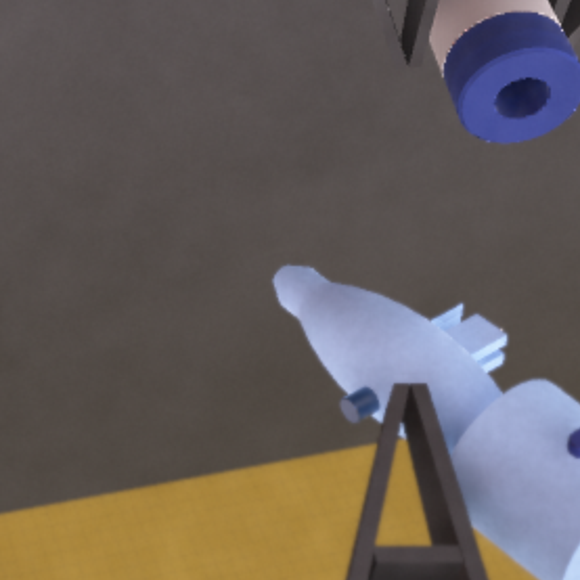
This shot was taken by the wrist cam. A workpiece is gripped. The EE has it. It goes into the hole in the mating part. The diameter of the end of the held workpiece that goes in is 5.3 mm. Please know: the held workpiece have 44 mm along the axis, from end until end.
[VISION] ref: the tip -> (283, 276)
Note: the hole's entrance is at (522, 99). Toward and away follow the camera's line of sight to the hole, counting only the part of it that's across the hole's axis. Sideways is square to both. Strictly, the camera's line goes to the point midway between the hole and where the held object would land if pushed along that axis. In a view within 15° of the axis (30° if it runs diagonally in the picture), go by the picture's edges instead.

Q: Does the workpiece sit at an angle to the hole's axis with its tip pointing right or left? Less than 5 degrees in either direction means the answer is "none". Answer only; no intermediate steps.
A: left
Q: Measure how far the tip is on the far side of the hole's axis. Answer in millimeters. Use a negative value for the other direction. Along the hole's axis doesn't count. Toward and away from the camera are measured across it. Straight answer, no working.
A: +4
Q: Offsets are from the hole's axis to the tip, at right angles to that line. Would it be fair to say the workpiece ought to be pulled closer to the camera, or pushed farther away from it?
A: pulled
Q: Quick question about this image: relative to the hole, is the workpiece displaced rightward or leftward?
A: It's displaced leftward.
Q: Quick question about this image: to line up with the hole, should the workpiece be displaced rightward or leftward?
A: It should be displaced rightward.
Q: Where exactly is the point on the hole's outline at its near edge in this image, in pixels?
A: (518, 80)
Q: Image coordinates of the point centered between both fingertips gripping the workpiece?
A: (538, 397)
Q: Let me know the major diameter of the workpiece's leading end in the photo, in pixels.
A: 26 px
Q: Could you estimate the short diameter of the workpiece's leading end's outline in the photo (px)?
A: 15 px
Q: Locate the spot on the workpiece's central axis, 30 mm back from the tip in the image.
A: (491, 438)
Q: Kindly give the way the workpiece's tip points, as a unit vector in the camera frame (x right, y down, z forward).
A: [-0.50, -0.46, 0.74]
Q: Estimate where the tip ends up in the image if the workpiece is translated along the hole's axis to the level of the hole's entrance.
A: (269, 202)
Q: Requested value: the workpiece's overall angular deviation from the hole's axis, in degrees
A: 32.2 degrees
